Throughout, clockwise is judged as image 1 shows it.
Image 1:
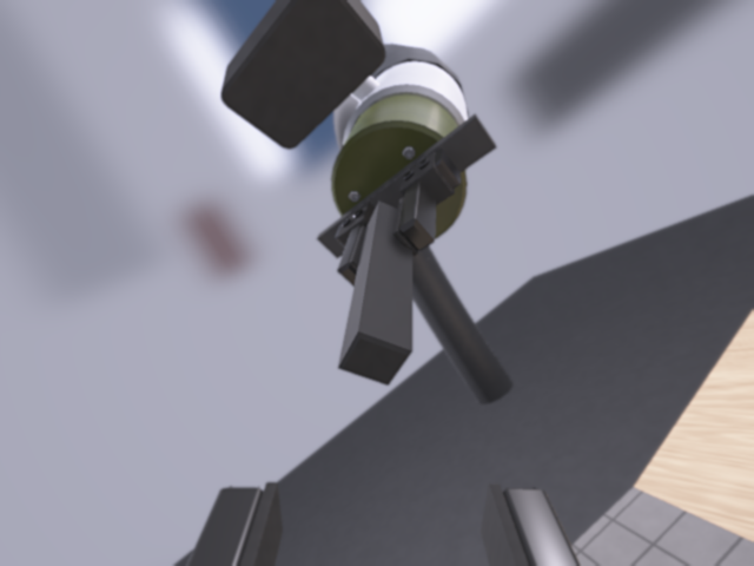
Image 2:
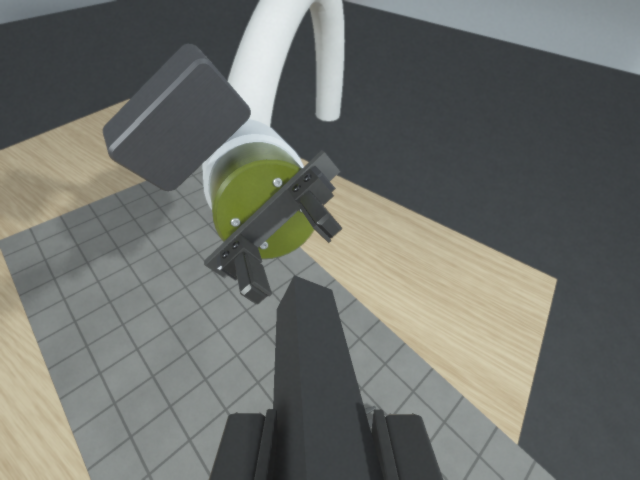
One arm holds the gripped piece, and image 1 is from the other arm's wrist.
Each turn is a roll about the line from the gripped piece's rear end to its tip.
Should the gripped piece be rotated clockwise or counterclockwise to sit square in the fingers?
Clockwise

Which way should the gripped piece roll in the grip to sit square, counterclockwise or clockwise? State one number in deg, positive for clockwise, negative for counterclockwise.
26

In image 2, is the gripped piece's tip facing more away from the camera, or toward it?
Away
